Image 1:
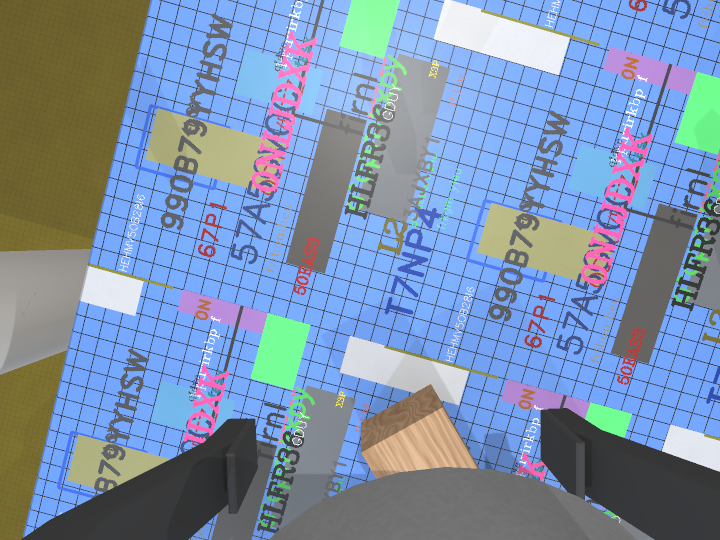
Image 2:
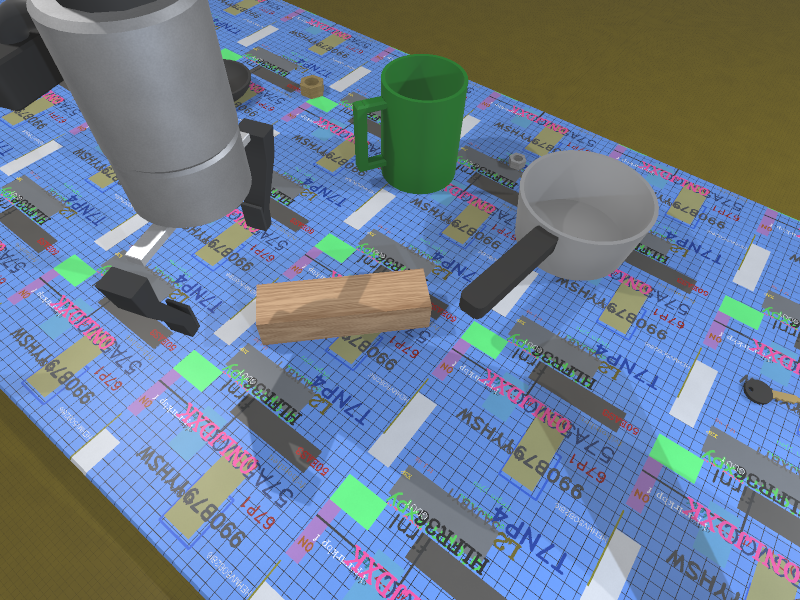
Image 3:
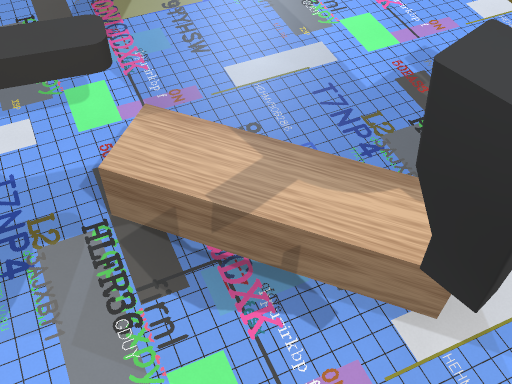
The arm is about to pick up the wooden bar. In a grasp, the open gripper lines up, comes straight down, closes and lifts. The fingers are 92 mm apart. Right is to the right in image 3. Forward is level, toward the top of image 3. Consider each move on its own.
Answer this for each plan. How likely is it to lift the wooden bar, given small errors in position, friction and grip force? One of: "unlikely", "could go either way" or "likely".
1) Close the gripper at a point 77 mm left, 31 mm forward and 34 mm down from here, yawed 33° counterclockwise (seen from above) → unlikely
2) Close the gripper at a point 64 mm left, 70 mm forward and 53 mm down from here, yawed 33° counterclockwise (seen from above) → unlikely
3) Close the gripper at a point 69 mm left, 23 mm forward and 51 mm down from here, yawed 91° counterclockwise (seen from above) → unlikely
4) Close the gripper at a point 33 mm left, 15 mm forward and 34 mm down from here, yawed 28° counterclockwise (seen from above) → unlikely
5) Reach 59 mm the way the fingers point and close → unlikely
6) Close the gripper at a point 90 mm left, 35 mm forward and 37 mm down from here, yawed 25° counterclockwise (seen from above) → could go either way
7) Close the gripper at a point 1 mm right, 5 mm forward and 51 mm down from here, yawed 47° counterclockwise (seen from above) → unlikely
